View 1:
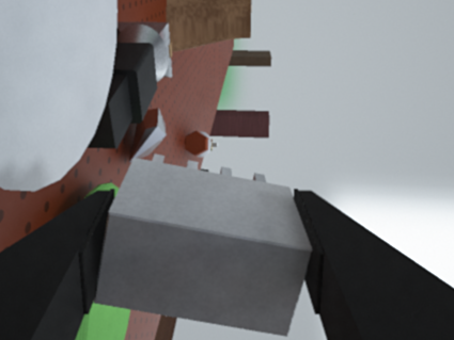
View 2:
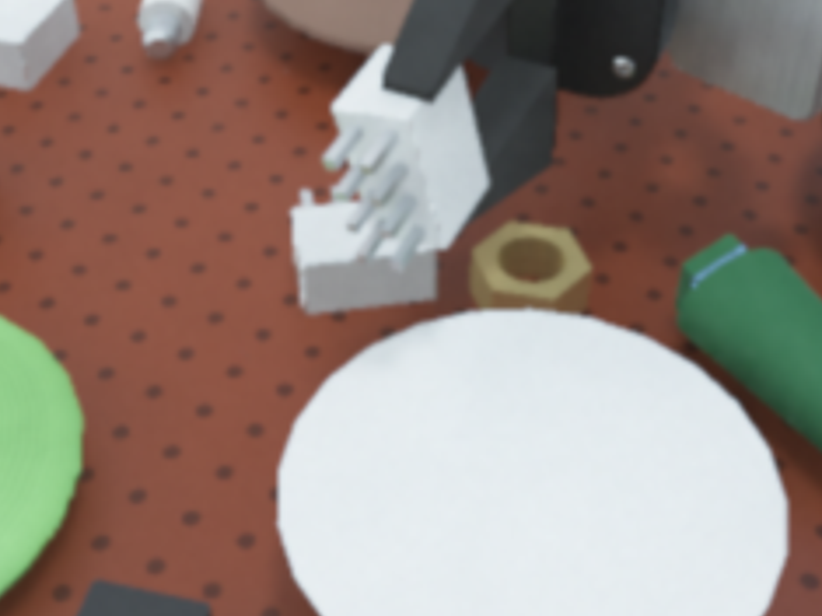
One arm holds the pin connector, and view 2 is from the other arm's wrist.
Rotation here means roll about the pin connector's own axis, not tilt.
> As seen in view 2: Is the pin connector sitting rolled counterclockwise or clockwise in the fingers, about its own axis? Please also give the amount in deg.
12 degrees counterclockwise

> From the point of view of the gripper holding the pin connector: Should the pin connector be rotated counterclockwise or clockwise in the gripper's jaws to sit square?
counterclockwise

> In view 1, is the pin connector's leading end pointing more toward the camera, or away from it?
away

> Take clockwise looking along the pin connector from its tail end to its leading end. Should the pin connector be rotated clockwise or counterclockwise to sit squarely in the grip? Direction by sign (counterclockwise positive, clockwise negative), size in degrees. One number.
12

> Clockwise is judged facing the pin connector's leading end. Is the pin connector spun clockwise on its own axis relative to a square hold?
no
